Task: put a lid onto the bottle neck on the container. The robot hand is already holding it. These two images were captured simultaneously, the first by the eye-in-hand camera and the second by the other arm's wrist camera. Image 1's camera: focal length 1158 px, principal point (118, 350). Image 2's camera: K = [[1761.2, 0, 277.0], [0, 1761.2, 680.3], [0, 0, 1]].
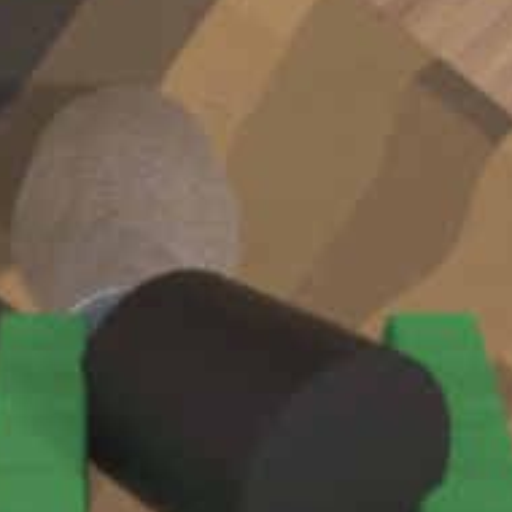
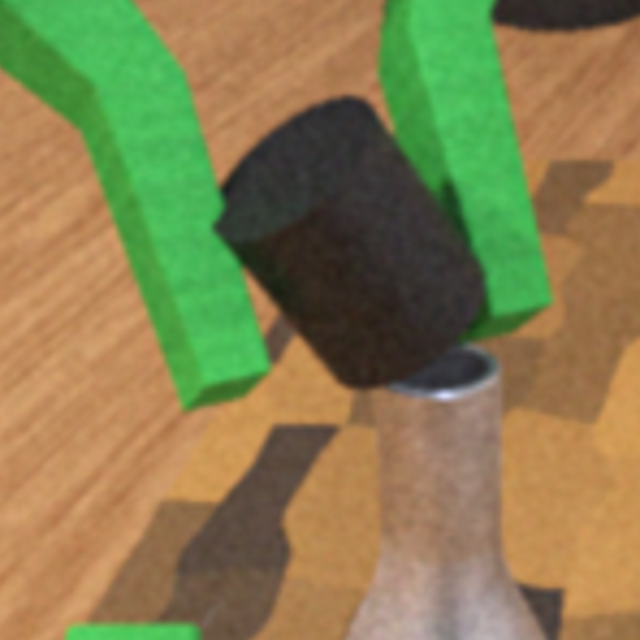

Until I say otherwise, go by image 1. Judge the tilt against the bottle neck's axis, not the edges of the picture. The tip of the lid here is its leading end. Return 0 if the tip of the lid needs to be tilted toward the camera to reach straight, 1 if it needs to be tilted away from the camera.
1
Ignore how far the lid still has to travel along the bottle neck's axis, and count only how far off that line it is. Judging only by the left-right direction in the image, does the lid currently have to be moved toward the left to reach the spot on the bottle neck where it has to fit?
Yes
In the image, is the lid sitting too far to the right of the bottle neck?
Yes
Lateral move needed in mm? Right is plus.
-3 mm
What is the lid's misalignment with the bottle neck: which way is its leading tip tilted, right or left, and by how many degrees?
Left, 31.5 degrees
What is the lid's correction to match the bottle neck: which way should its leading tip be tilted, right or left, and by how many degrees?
Right, 31.5 degrees
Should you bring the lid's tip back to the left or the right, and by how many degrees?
The right, 31.5°
